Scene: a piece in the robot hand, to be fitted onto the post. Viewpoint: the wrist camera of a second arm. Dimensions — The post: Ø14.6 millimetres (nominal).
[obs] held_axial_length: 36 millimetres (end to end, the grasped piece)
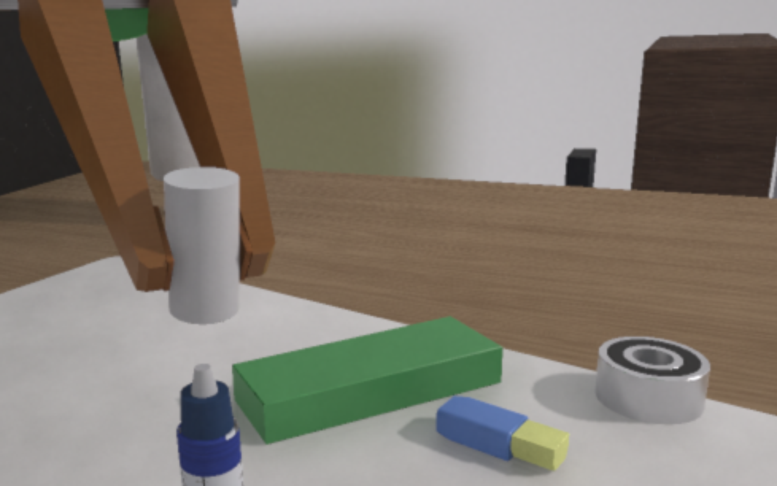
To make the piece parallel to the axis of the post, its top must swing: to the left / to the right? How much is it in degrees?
3° left
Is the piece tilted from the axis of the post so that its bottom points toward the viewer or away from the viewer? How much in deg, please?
5° away
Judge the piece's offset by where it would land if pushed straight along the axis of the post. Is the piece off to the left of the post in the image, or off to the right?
It's off to the right.
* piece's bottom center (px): (204, 308)
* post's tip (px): (202, 367)
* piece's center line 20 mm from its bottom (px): (202, 238)
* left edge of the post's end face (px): (194, 368)
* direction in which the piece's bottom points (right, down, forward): [-0.02, 0.93, 0.38]
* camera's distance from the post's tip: 19.9 cm
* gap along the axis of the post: 15.5 mm
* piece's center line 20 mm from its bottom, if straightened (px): (198, 236)
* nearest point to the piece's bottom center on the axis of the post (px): (197, 313)
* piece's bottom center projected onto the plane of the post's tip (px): (208, 361)
